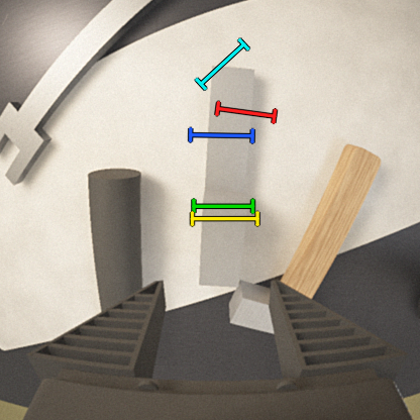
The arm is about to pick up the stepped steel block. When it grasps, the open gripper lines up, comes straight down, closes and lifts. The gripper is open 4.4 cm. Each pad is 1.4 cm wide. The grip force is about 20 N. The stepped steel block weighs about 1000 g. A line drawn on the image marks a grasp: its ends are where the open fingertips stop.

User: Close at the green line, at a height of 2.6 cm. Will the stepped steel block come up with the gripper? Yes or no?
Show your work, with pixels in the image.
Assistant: Open fingertips: [193, 206] and [252, 206]
Way in: clear.
The fingers overlap it by 1.7 cm from their tips.
Width at the pads: 3.1 cm
Once gripped, the pads press on it head-on.
Weight: about 1000 g
Center of mass: [223, 201], 0.0 cm horizontally from the middle of where it's gripped
The pads can hold that.
Answer: Yes
